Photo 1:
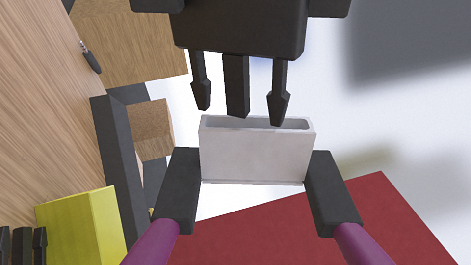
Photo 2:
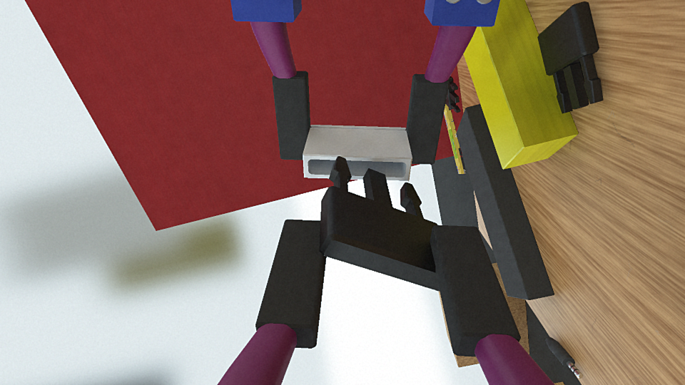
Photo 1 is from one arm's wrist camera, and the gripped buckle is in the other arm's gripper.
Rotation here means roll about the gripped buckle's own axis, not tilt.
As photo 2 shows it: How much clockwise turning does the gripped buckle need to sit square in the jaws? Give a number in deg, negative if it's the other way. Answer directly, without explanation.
-24
